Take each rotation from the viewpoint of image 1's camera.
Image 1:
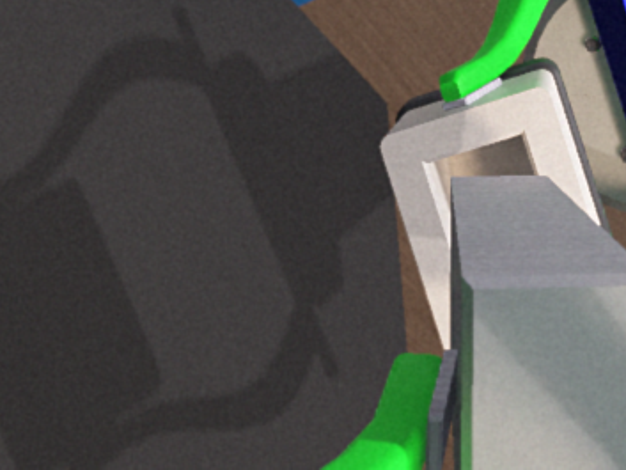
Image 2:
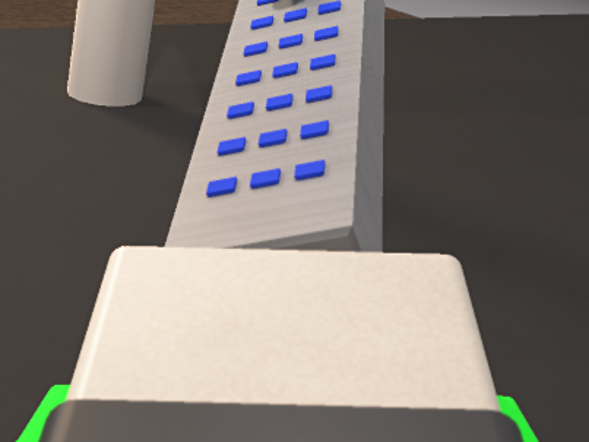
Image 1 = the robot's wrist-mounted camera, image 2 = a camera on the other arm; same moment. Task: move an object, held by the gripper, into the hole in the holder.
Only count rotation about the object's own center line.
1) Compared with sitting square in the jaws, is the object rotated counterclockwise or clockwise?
Counterclockwise
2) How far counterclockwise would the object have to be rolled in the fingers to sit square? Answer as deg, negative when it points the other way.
-3
